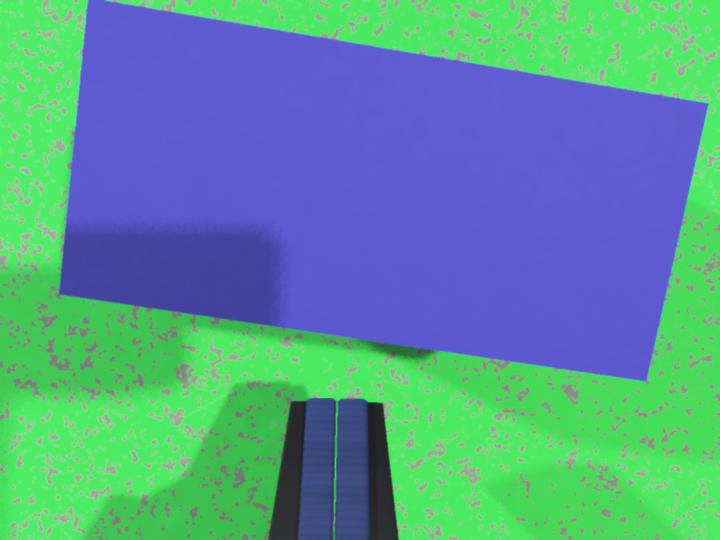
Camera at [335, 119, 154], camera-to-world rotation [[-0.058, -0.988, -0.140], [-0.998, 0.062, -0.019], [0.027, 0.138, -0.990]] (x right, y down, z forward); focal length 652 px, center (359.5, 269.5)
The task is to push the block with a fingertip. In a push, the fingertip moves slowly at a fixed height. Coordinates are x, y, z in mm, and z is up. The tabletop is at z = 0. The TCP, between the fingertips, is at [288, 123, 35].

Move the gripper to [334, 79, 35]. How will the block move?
It slides, and turns counterclockwise by about 40° (seen from above).
